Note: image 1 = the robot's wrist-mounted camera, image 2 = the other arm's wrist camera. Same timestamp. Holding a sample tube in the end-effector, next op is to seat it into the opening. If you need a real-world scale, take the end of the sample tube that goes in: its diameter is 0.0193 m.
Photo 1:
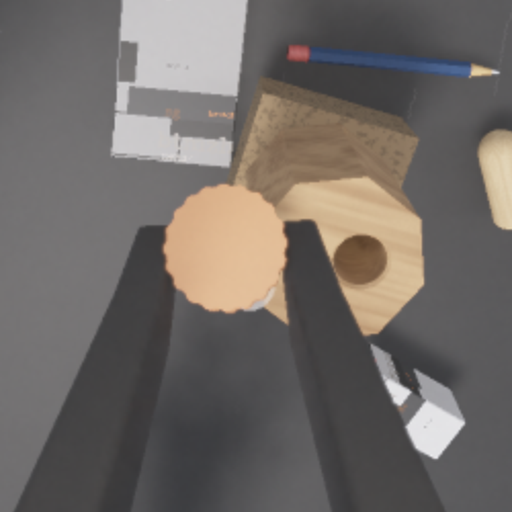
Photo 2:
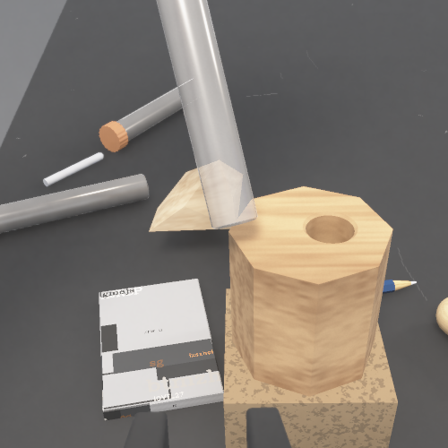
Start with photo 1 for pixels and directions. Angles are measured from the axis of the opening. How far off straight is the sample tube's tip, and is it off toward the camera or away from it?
33°, away from the camera
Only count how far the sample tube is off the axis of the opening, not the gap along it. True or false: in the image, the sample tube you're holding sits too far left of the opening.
True
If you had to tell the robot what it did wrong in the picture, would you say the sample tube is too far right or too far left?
I'd say it's too far left.
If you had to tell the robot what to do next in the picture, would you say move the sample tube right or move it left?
I'd say move it right.
